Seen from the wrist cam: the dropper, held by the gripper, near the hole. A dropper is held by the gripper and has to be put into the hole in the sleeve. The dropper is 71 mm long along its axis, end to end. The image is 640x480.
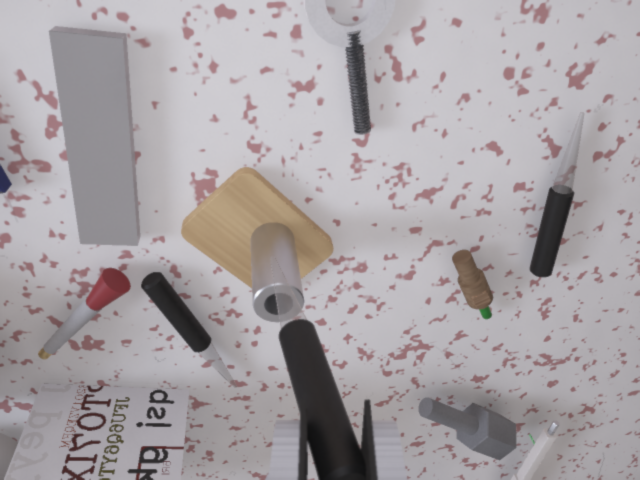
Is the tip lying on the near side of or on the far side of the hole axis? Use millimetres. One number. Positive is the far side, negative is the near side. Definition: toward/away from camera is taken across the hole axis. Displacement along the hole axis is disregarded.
-20.3

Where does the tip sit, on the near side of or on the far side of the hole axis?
Near side

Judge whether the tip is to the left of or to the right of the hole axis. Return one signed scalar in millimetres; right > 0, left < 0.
-0.5

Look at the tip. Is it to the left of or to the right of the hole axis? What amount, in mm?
Left, 0.5 mm

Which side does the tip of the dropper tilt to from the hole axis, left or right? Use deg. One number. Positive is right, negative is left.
-8

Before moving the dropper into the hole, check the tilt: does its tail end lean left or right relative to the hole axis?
Right

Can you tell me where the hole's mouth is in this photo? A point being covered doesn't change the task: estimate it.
(278, 304)

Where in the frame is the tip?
(272, 258)

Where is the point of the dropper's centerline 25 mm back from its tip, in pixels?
(291, 315)

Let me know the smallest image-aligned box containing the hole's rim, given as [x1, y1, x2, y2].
[264, 292, 293, 315]

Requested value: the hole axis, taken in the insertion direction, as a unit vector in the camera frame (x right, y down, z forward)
[-0.13, -0.56, 0.82]

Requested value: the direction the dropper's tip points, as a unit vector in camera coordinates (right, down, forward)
[-0.26, -0.55, 0.80]

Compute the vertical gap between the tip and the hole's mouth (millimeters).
3.0 mm

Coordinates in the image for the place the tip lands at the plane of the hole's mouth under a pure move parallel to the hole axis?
(271, 252)

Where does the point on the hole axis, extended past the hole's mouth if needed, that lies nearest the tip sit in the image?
(279, 310)
